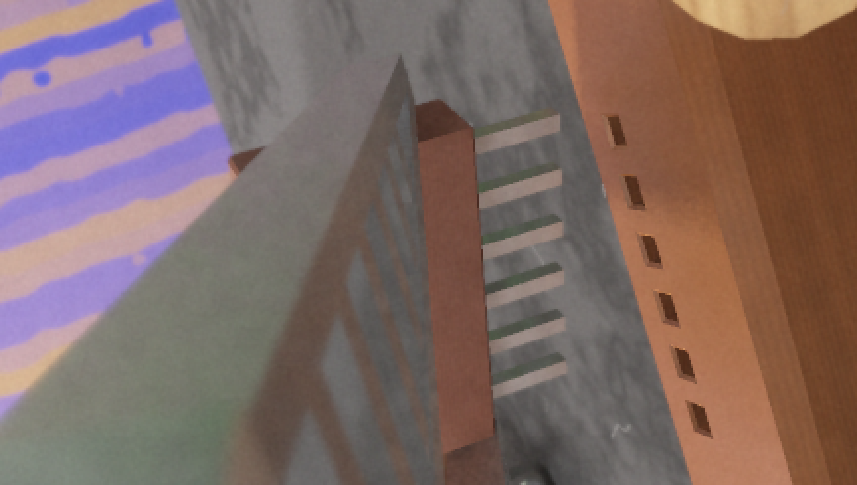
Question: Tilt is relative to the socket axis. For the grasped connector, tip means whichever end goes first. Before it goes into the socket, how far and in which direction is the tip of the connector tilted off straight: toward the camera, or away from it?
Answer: 2° away from the camera
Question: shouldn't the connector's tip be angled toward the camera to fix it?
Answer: yes
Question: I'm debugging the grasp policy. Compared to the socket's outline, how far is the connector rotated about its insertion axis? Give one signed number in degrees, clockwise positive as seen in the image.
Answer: 24°
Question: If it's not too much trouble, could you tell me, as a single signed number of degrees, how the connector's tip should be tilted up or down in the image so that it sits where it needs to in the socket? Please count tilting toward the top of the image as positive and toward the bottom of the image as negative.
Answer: +4°
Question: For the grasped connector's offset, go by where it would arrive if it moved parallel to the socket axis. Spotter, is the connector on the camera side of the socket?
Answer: No
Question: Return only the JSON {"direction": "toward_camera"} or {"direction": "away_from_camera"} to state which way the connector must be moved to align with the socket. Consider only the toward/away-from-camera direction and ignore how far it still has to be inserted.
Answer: {"direction": "toward_camera"}
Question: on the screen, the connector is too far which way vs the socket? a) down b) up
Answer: b
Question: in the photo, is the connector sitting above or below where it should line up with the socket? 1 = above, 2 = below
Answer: 1
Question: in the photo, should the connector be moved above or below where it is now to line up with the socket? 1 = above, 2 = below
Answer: 2
